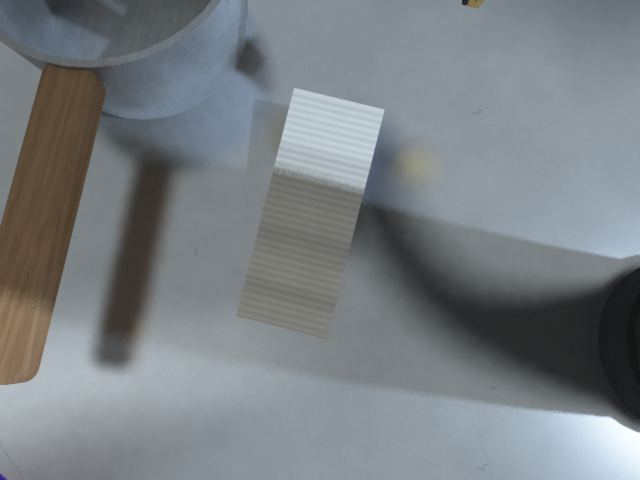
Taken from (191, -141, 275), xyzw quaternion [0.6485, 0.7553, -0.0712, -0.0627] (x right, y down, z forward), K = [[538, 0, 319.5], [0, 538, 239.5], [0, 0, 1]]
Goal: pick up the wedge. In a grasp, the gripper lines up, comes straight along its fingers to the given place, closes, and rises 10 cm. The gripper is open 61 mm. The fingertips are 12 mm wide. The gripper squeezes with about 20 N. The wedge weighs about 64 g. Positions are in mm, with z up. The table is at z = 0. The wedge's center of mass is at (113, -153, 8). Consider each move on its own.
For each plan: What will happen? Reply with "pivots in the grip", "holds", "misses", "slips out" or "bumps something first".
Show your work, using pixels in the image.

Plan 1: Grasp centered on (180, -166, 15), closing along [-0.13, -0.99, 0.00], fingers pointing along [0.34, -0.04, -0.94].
Open fingertips: (210, 296) and (332, 331)
Their height above the table: 15 mm
Way in: clear.
Between the pads: nothing. They close 9 mm short of it.
Answer: misses

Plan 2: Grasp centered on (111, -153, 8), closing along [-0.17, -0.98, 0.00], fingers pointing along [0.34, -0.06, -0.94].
Open fingertips: (264, 167) and (376, 203)
Their height above the table: 8 mm
Way in: clear.
The fingers overlap it by 13 mm from their tips.
Width at the pads: 47 mm
Once gripped, the pads press on it about 5° from head-on.
Weight: about 64 g
Center of mass: (317, 187)
The pads can hold that.
Answer: holds

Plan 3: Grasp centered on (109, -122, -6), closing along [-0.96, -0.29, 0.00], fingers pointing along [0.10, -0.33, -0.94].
Open fingertips: (366, 143) and (384, 250)
Their height above the table: -6 mm
Way in: a finger hits the wedge at (384, 109).
Answer: bumps something first

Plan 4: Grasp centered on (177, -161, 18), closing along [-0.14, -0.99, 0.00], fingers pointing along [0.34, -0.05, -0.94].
Open fingertips: (221, 288) and (343, 325)
Their height above the table: 18 mm
Way in: clear.
Between the pads: nothing. They close 12 mm short of it.
Answer: misses

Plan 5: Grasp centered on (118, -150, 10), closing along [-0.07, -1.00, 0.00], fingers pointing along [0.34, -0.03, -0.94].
Open fingertips: (263, 184) and (380, 209)
Their height above the table: 10 mm
Way in: clear.
The fingers overlap it by 9 mm from their tips.
Width at the pads: 46 mm
Once gripped, the pads press on it head-on.
Weight: about 64 g
Center of mass: (317, 187)
The pads can hold that.
Answer: holds
